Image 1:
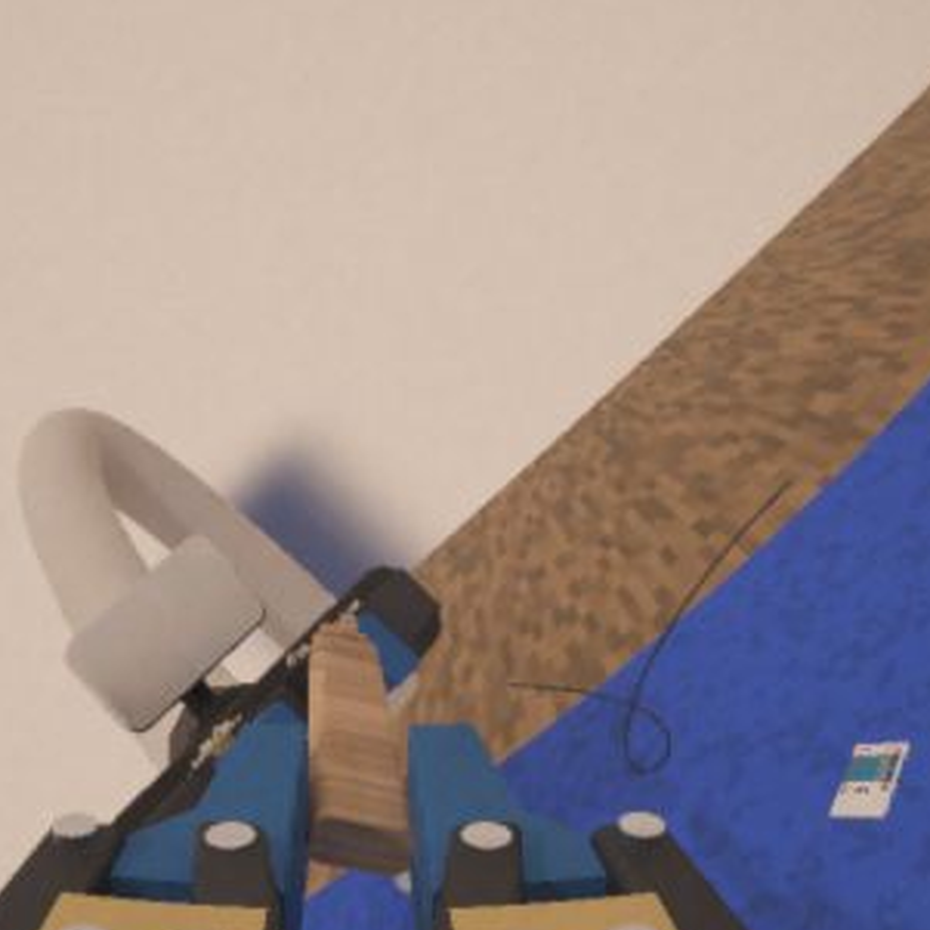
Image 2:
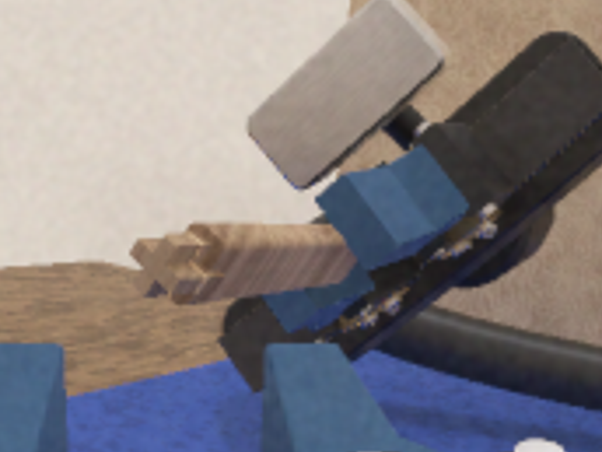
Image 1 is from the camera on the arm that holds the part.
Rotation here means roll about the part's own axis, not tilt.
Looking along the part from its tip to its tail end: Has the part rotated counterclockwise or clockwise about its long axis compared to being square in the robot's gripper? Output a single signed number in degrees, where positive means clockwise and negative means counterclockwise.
-16

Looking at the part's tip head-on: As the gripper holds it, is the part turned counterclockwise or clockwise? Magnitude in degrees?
counterclockwise, 16 degrees

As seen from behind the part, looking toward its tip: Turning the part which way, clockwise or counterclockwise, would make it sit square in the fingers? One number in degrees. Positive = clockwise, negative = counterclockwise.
-16

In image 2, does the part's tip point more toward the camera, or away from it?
toward
